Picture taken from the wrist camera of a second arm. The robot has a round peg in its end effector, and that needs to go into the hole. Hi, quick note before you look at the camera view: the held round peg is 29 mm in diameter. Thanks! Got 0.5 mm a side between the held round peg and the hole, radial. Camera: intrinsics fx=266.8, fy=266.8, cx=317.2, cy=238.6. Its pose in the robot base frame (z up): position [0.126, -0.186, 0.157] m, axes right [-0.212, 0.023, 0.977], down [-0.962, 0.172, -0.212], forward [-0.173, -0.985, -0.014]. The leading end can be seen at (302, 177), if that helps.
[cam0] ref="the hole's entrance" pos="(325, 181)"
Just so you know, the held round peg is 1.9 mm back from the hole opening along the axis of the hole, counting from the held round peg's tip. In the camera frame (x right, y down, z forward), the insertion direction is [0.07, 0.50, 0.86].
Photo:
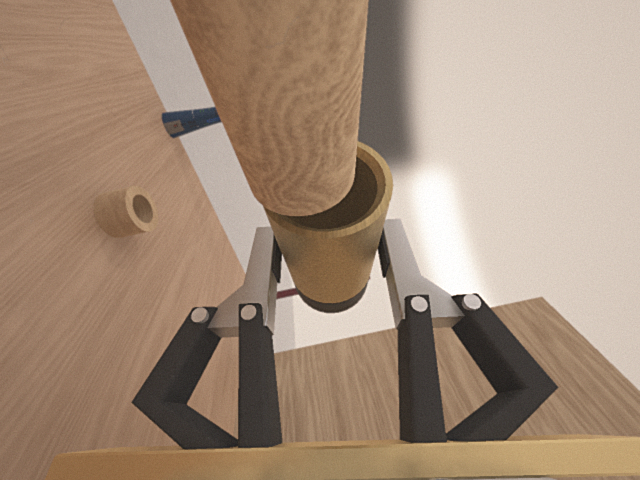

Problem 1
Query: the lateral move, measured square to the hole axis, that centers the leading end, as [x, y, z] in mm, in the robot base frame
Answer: [-1.0, 0.4, 6.3]

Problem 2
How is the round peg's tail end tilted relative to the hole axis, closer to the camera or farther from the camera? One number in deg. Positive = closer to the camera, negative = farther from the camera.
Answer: 0

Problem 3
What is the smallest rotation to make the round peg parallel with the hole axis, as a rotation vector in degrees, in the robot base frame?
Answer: [0, 0, 0]
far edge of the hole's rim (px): (320, 145)
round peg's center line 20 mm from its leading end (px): (291, 113)
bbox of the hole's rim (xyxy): [273, 144, 378, 224]
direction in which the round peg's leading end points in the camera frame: [0.06, 0.50, 0.86]
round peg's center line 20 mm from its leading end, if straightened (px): (291, 113)
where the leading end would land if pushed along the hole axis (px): (303, 182)
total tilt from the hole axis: 0°
